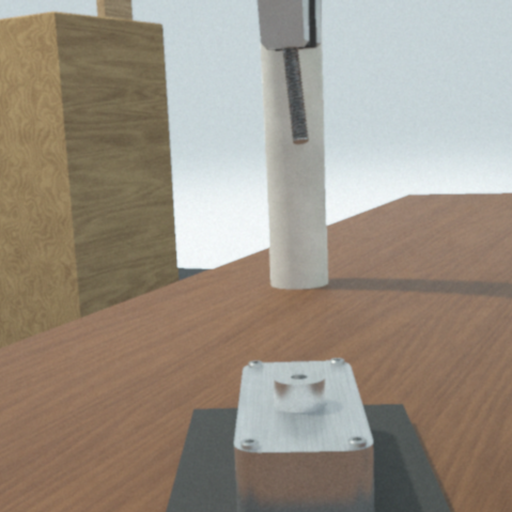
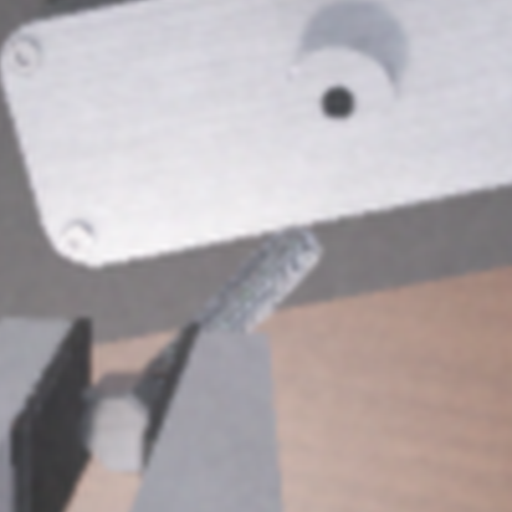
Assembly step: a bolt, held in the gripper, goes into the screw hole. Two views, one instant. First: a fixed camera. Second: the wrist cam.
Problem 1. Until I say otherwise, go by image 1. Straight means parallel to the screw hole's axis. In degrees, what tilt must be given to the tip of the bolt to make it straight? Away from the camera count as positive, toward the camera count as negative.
+21°

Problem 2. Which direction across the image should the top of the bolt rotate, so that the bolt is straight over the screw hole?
Right

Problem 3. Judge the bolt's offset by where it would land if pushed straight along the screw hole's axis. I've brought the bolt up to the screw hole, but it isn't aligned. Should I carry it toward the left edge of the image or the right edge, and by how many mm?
The left edge, 3.6 mm
